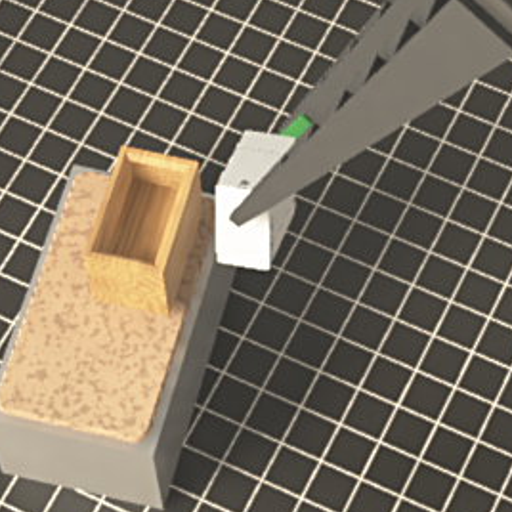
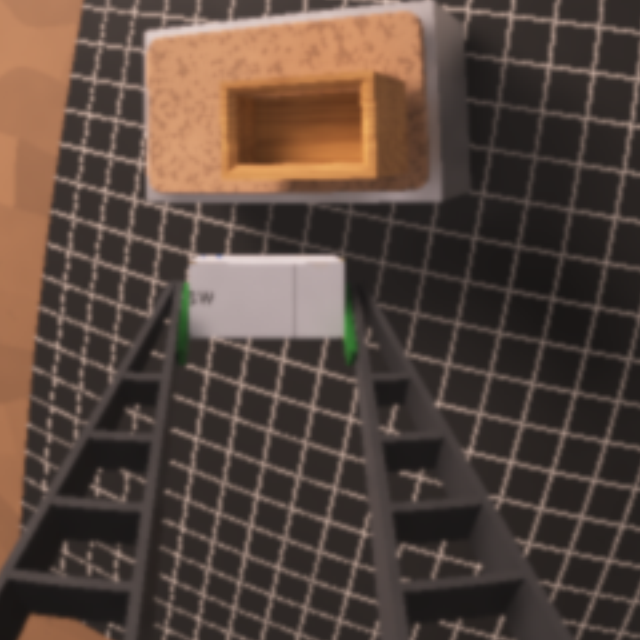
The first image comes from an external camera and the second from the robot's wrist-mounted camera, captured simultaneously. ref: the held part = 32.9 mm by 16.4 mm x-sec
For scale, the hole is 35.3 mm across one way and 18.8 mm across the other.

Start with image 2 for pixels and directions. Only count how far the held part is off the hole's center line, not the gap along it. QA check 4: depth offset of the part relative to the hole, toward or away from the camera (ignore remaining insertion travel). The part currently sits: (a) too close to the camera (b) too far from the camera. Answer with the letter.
b

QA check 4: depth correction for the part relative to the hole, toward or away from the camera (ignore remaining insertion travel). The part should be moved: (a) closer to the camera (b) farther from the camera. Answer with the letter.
a

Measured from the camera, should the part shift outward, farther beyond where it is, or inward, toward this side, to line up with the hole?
Inward

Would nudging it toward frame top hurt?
No

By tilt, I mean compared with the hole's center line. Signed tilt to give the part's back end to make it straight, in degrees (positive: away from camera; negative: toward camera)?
+26°
